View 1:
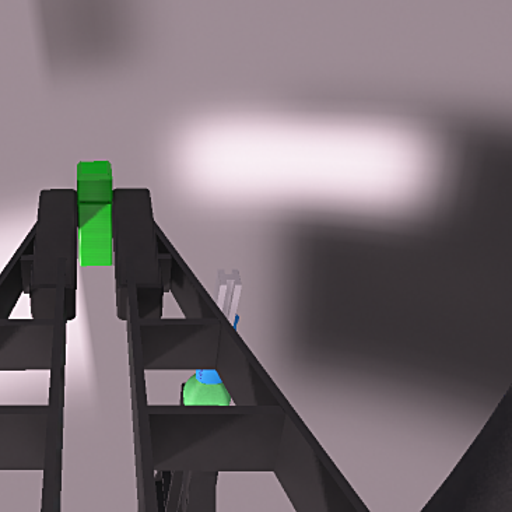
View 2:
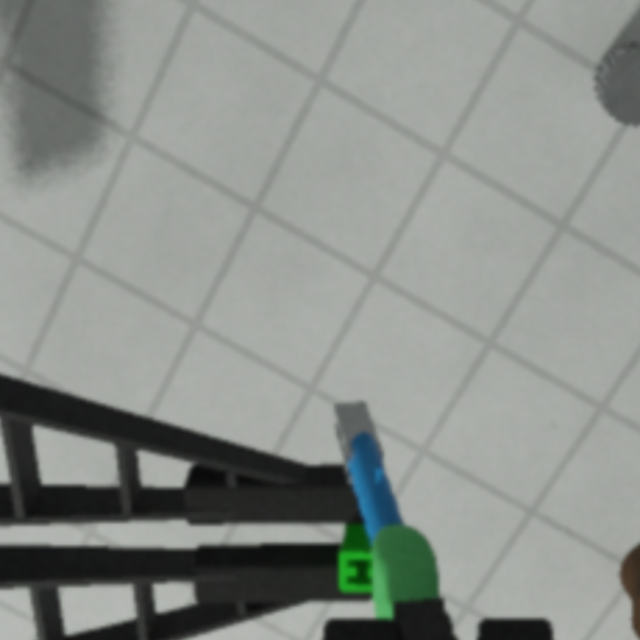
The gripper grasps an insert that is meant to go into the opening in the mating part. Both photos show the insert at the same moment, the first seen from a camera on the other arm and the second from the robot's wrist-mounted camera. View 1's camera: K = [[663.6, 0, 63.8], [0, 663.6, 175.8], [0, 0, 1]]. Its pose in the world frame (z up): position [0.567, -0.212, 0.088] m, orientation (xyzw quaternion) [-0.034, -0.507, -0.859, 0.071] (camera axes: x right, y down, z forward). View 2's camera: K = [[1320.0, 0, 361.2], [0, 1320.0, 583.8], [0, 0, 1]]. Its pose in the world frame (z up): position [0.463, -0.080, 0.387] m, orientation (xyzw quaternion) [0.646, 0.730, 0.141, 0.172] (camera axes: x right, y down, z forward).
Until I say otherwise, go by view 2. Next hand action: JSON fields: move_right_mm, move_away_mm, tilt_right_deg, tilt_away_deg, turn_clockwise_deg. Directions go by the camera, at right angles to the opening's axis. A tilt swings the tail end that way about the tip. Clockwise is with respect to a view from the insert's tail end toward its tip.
{"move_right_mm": 5.8, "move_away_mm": 31.2, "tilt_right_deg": -11, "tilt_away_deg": 2, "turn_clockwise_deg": 2}
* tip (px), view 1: x=229, y=276
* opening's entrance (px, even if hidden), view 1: x=95, y=256
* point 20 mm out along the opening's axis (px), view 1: x=96, y=320
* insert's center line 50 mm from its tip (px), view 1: x=207, y=390
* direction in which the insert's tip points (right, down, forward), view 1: [-0.04, -0.75, -0.66]
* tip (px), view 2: x=349, y=416
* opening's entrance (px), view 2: x=362, y=572
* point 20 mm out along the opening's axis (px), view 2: x=354, y=635
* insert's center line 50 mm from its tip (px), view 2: x=401, y=577
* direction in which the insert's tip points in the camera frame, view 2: [-0.14, -0.51, 0.85]
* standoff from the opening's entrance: 5.8 mm
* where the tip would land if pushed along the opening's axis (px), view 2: x=352, y=401
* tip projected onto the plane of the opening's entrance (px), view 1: x=231, y=257
